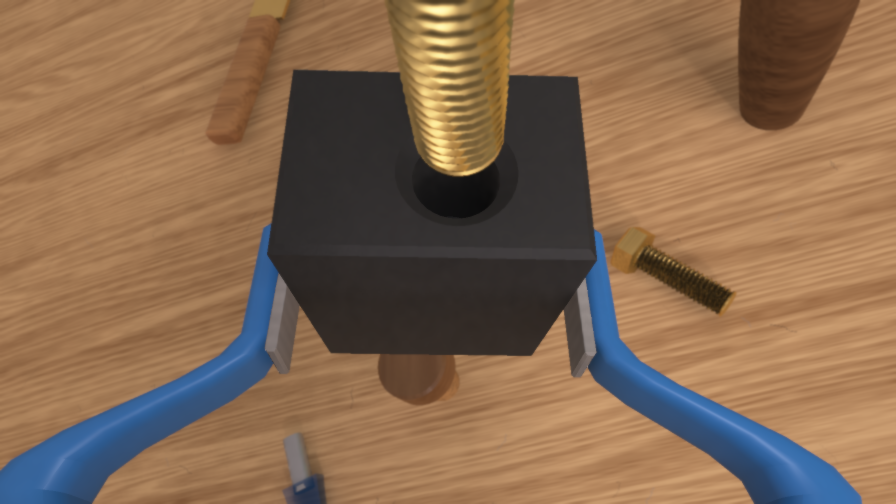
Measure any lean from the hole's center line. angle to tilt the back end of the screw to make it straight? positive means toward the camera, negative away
-5°

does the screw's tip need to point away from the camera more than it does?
no

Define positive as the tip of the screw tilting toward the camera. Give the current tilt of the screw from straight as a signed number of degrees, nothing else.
-5

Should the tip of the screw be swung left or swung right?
It should be swung left.

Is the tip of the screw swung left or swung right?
It's swung right.

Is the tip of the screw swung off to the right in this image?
Yes.
